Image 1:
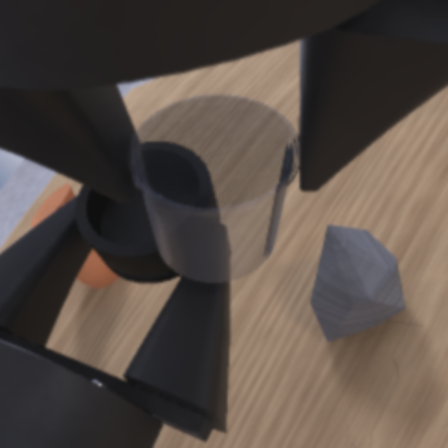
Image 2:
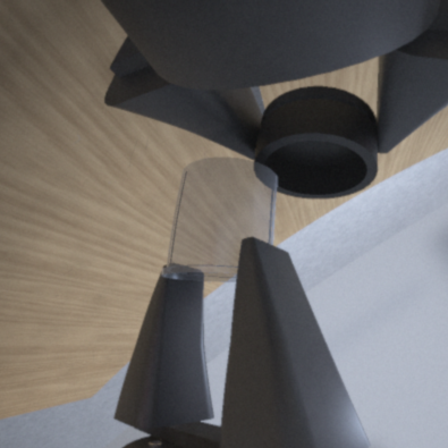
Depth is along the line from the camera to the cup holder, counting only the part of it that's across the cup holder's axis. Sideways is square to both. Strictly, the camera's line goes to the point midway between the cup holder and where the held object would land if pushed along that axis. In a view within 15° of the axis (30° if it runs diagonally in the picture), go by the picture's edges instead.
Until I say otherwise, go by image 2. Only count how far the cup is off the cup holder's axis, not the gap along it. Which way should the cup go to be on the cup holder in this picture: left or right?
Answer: right

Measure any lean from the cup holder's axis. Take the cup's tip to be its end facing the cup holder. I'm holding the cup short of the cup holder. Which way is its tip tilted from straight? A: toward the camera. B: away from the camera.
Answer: A

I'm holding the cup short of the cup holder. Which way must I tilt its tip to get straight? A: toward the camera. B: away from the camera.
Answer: B

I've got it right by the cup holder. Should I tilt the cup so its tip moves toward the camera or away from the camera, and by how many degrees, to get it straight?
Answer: Tip away from the camera, 9°
